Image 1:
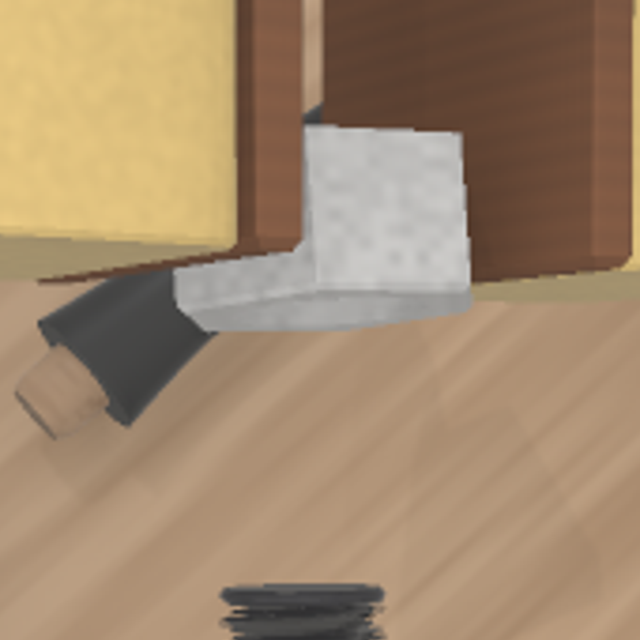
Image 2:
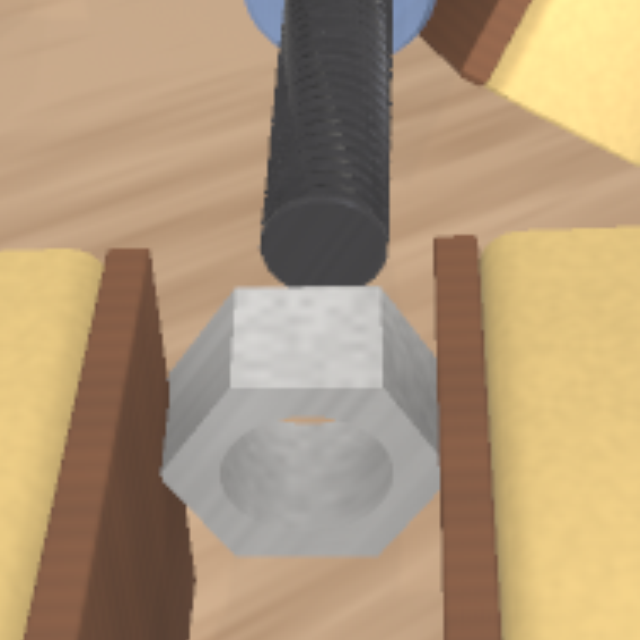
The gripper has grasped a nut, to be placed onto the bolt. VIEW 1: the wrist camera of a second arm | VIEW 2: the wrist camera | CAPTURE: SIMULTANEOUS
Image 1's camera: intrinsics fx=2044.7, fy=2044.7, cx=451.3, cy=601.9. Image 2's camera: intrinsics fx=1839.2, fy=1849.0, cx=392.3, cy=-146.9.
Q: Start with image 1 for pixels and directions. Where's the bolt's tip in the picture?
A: (302, 587)
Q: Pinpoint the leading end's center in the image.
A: (330, 312)
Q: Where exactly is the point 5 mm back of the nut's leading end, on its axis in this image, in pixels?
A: (322, 201)
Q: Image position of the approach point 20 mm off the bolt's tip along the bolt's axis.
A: (297, 152)
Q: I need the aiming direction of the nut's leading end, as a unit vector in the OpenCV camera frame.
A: [0.07, 1.00, 0.01]
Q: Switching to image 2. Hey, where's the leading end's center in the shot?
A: (308, 368)
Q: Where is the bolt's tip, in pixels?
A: (324, 249)
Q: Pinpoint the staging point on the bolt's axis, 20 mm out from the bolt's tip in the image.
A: (308, 516)
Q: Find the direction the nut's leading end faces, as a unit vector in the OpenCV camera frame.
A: [-0.02, -0.55, 0.84]
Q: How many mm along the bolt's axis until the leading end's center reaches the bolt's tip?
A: 12.5 mm
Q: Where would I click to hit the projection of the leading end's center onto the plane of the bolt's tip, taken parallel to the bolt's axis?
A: (318, 214)
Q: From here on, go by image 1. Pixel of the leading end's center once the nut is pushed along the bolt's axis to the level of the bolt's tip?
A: (333, 589)
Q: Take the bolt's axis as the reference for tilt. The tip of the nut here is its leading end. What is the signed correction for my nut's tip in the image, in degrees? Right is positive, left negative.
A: -4°
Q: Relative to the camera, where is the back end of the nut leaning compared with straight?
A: Away from the camera
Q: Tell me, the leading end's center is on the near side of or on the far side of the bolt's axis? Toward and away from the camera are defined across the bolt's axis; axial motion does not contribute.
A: Near side
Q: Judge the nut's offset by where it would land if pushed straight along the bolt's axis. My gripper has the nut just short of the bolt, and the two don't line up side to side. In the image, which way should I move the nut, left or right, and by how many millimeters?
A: Left, 1.4 mm
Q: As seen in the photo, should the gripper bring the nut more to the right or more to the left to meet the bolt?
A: It should bring it more to the left.
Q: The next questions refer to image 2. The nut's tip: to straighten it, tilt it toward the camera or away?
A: Away, by 4°.
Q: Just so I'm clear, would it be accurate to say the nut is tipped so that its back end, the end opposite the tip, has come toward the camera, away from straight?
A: No
